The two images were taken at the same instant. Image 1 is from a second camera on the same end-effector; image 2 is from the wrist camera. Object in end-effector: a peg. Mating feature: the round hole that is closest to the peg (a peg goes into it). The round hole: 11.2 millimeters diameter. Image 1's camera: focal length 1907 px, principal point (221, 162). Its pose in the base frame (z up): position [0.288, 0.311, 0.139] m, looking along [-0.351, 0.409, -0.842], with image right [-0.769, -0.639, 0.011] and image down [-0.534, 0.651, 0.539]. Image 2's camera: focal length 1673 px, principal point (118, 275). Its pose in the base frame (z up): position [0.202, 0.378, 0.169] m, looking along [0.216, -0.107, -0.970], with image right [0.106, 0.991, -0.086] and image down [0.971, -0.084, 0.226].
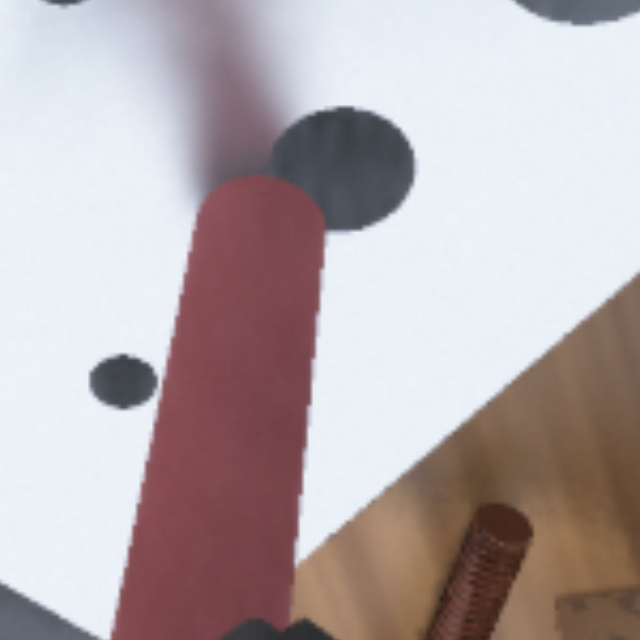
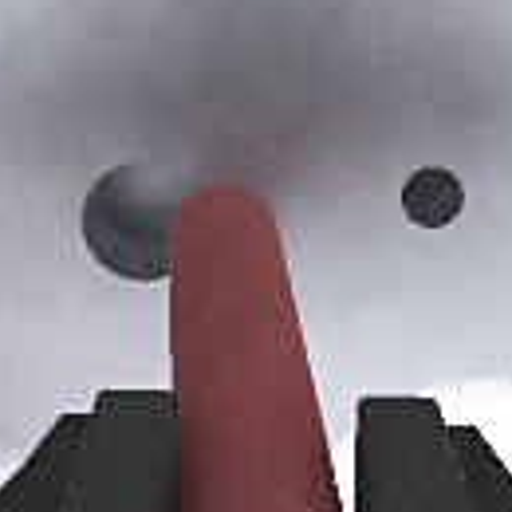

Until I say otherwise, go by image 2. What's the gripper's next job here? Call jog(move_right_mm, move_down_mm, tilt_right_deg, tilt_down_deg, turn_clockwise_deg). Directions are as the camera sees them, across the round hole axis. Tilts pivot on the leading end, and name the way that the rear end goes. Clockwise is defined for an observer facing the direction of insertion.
jog(-7.5, -1.0, -4, -5, 0)
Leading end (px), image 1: (260, 231)
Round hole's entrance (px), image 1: (341, 171)
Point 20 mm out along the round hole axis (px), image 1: (360, 334)
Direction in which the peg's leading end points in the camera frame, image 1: [0.10, -0.52, 0.85]
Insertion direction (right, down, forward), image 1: [-0.01, -0.54, 0.84]
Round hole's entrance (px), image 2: (142, 221)
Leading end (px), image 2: (223, 237)
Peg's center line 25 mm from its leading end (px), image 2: (235, 333)
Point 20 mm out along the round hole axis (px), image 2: (124, 270)
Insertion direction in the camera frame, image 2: [0.09, -0.23, 0.97]
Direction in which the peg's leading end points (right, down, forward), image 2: [0.02, -0.32, 0.95]
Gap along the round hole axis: 1.5 mm
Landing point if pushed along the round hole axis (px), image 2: (223, 234)
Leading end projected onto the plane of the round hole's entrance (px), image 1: (259, 220)
